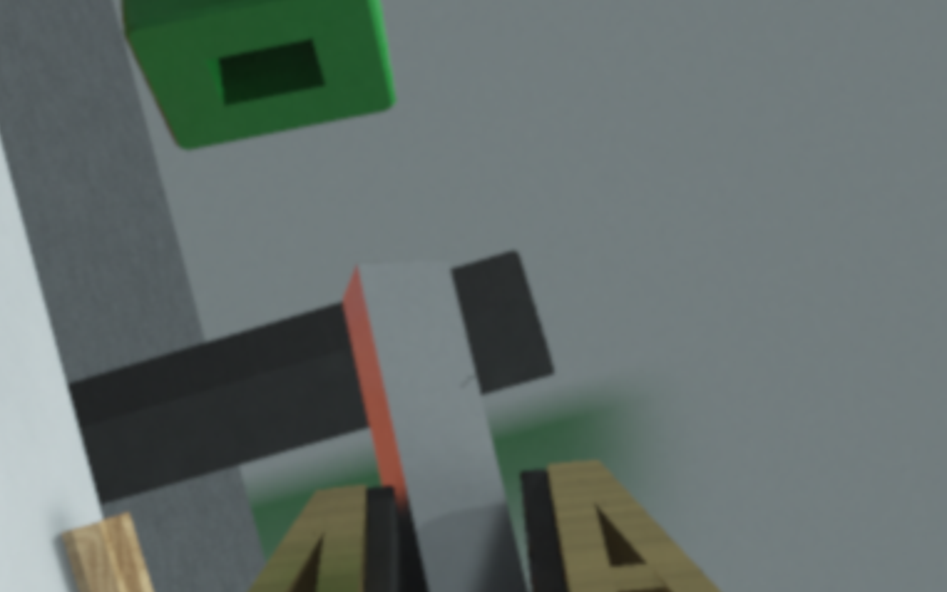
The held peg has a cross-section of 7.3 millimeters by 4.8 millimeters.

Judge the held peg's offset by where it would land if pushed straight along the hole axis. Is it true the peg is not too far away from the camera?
No
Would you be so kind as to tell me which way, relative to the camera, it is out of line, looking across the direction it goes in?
Away from the camera
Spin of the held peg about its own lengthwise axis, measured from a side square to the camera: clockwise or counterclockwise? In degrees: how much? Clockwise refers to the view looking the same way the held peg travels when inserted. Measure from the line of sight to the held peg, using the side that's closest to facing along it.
Clockwise, 22°
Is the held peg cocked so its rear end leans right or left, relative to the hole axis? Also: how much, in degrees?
Right, 4°
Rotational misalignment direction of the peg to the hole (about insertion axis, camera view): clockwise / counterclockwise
clockwise
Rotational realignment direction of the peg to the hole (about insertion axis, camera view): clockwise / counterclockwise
counterclockwise
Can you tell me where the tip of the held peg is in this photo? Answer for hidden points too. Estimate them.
(394, 278)
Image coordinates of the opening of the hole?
(267, 73)
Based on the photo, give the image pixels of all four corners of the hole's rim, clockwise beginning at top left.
(205, 60), (312, 38), (326, 85), (224, 106)
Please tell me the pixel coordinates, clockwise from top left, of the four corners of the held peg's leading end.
(356, 261), (447, 259), (429, 294), (341, 296)
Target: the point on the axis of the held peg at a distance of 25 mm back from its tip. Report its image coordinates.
(462, 577)
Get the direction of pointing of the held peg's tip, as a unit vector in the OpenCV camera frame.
[-0.20, -0.92, 0.34]
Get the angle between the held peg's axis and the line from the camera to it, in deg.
60°
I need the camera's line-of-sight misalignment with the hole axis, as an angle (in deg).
52°
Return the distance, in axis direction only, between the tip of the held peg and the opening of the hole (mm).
16.6 mm
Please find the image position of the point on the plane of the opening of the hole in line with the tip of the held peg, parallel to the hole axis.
(366, 99)
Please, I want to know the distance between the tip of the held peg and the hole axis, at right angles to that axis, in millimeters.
9.0 mm
